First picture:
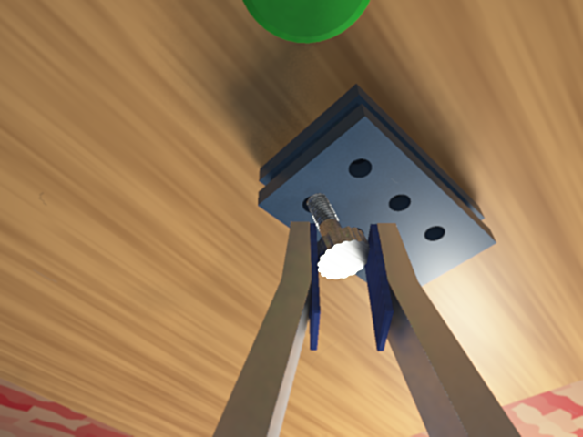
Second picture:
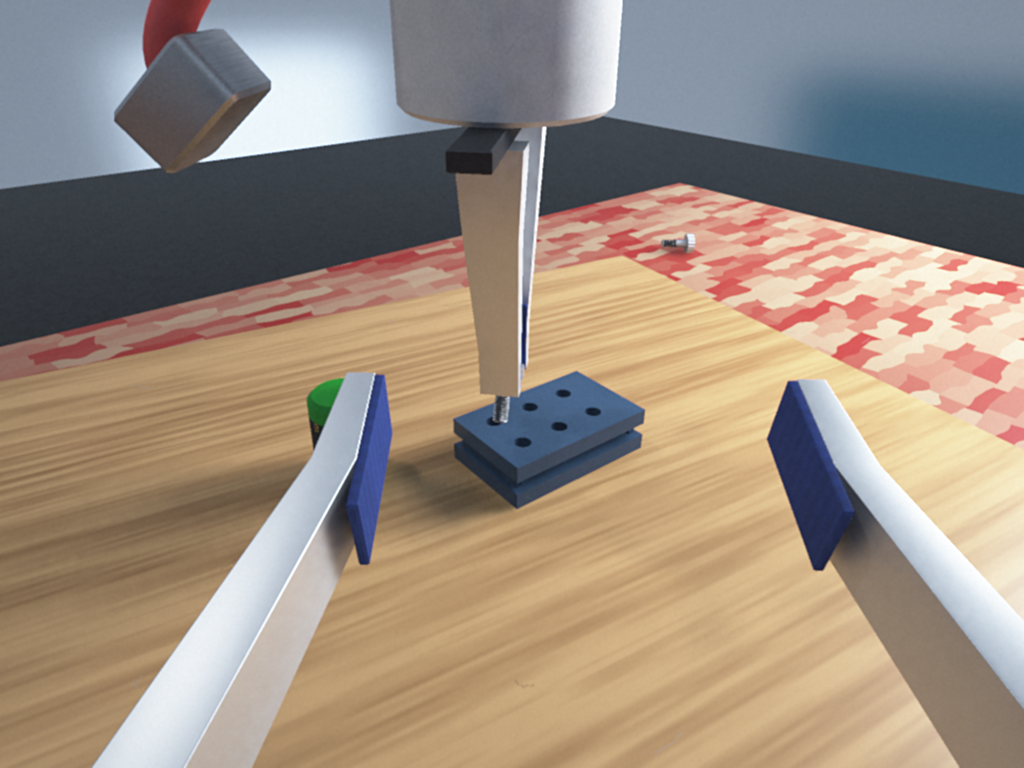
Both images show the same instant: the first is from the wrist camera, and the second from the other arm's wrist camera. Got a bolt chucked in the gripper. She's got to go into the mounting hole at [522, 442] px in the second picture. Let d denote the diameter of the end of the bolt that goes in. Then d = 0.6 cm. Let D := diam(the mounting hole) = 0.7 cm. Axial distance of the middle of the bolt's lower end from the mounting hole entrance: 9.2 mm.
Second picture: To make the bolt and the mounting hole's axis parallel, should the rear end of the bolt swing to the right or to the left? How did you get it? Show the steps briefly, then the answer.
Tip at (499, 420)
10 mm back along its center line: (502, 395)
If it were straight, that would be at (500, 398)
The difference has a component of 2.5 px to the right
At about 2.6 px/mm, that's 2.5 / 2.6 = 1.0 mm
Its rear end leans asin(1.0 / 10) = 6° that way, so its tip points to the left
Answer: left

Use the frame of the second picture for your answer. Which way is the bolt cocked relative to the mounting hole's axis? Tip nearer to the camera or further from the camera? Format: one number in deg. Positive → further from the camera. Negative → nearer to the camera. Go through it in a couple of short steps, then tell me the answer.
If it were straight, the bolt would be seen about 57° from end-on
It's seen about 72° from end-on
Its rear end leans 72 - 57 = 15° further from the camera, so its tip points nearer to the camera
Answer: -15

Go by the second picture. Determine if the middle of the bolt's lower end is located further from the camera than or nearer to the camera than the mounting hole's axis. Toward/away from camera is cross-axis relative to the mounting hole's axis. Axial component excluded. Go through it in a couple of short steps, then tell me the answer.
The second picture: tip at (499, 420), mounting hole at (522, 442)
The first picture: tip at (316, 200), mounting hole at (313, 204)
Let g be the gap along the axis, d the offset away from the second picture's camera, and s the offset to the right in the second picture
s ≈ -9.0 mm
In the second picture it looks 8.3 mm out along the axis: 0.83 g + 0.56 d + 0.01 s = 8.3
In the first picture it looks 1.1 mm across the axis (right is positive): 1.0 d + 0.03 s = 1.1
Solving: g = 9.2 mm, d = 1.4 mm
Answer: further
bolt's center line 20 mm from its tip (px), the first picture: (341, 252)
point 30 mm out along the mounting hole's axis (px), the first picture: (319, 277)
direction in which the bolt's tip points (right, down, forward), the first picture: [-0.28, -0.68, 0.68]
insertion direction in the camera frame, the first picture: [-0.02, -0.66, 0.75]
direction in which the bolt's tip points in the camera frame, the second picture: [-0.11, 0.96, 0.25]
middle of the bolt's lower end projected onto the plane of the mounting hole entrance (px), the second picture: (499, 440)
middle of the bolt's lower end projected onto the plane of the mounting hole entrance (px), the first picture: (315, 180)

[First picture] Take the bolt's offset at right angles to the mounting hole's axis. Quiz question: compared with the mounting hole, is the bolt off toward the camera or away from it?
Toward it

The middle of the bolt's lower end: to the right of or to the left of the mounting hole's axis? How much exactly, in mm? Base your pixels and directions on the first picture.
right, 1.2 mm
